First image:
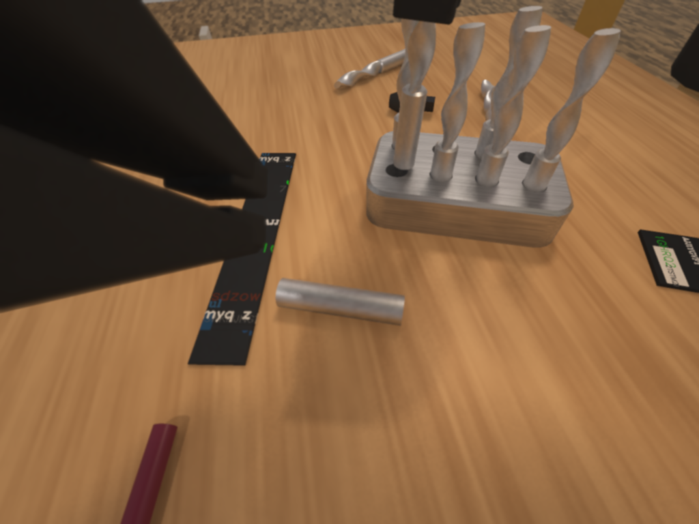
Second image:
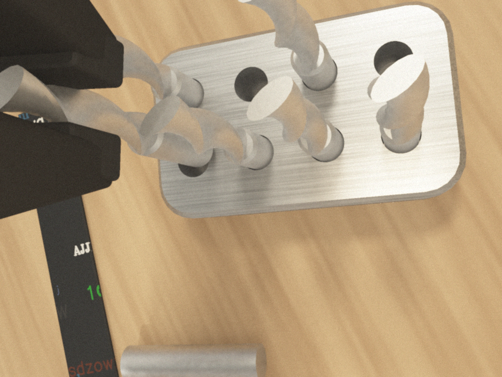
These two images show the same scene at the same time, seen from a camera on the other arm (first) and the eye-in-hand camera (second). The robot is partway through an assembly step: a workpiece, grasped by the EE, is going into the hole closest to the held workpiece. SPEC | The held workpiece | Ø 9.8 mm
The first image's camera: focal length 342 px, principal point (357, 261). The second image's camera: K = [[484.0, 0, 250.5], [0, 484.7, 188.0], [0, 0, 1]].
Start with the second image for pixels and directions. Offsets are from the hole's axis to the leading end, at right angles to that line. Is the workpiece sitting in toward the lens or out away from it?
in

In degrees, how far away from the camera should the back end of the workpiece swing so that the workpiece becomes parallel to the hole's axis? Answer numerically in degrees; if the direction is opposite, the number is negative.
+2

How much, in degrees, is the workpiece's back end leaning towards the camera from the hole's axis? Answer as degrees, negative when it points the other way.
+2
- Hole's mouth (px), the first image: (396, 170)
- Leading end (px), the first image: (403, 164)
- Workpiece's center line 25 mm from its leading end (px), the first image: (411, 113)
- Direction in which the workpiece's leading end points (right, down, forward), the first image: [-0.02, 0.62, 0.78]
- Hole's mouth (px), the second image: (193, 160)
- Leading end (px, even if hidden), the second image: (198, 151)
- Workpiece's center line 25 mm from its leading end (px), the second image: (162, 140)
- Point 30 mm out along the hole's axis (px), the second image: (142, 148)
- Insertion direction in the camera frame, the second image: [0.30, 0.04, 0.95]
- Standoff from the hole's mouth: 1.7 mm
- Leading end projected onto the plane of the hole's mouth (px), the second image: (200, 151)
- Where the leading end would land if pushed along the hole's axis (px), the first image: (403, 167)

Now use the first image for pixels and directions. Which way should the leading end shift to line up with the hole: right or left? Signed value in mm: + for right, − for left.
-2.9

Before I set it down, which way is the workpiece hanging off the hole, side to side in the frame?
Right

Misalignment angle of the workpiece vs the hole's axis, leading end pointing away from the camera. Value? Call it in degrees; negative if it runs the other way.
0

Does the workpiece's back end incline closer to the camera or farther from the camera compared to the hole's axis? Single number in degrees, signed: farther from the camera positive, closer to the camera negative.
0
